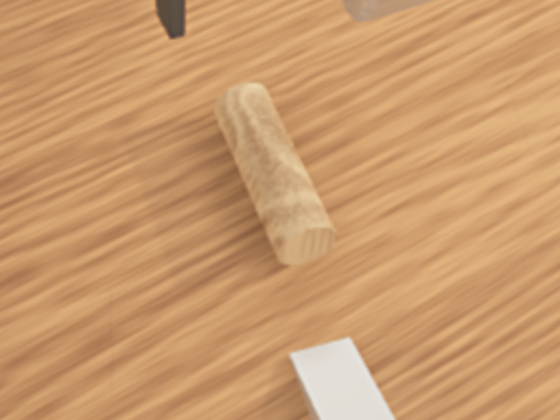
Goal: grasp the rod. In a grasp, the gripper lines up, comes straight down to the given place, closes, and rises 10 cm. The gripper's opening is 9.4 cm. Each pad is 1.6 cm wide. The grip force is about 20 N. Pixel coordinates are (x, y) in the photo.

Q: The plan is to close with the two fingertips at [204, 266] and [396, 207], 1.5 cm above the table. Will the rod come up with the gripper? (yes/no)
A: yes
